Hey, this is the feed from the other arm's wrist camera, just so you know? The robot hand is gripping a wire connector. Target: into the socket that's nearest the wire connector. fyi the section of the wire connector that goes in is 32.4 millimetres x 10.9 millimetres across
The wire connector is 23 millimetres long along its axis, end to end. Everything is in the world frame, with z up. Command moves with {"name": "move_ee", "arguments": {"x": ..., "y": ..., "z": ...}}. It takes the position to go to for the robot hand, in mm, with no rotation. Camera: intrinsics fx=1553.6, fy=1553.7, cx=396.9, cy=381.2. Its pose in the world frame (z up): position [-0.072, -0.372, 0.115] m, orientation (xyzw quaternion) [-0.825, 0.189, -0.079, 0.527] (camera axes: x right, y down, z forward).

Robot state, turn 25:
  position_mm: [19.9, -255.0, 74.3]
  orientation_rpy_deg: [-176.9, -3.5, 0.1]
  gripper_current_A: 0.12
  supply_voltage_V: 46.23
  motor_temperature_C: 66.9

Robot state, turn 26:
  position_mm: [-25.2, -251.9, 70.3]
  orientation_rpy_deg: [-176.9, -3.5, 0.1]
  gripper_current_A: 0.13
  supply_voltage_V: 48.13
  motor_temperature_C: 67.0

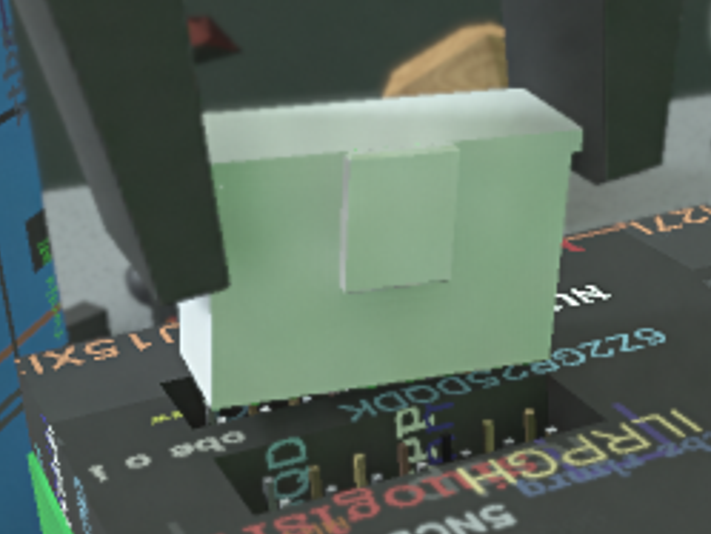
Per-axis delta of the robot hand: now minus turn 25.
[-45.1, 3.1, -4.0]

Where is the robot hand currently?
[-25.2, -251.9, 70.3]

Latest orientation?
[-176.9, -3.5, 0.1]
